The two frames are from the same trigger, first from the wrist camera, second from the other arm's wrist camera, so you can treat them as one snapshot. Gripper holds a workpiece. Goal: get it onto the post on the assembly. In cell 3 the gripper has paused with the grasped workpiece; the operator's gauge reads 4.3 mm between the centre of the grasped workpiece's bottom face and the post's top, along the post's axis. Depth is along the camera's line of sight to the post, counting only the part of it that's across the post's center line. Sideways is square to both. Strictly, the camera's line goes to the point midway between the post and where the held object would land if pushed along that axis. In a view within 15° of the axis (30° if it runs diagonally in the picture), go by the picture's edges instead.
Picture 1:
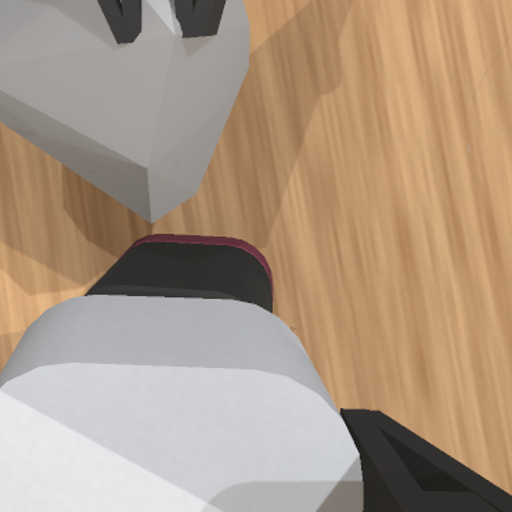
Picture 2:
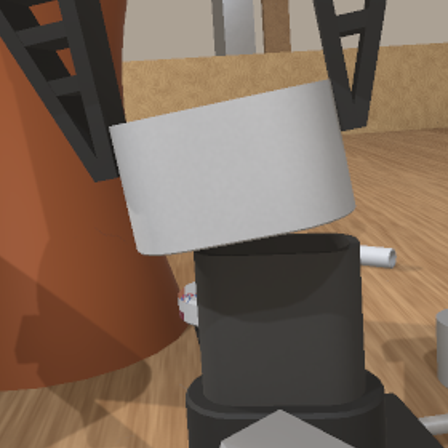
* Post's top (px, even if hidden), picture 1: (133, 427)
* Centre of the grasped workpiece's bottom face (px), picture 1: (160, 388)
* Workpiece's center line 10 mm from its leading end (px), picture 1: (159, 433)
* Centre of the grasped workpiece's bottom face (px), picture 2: (246, 227)
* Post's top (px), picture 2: (275, 243)
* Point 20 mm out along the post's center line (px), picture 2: (268, 121)
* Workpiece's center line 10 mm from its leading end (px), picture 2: (232, 164)
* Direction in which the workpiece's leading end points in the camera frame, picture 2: [0.21, 0.97, 0.08]
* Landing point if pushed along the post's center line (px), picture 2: (248, 255)
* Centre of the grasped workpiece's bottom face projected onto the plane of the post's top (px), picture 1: (166, 373)
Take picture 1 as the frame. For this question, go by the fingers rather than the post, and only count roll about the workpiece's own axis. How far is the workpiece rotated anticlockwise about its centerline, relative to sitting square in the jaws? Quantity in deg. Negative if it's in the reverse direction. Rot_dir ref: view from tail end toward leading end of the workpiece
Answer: -1
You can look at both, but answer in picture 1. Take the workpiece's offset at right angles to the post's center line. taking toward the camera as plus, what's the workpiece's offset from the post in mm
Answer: +7.8 mm
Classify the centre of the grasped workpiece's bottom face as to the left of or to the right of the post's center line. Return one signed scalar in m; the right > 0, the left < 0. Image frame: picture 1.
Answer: +0.0012
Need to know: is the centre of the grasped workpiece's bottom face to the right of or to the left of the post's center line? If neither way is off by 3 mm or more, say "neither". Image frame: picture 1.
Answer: neither
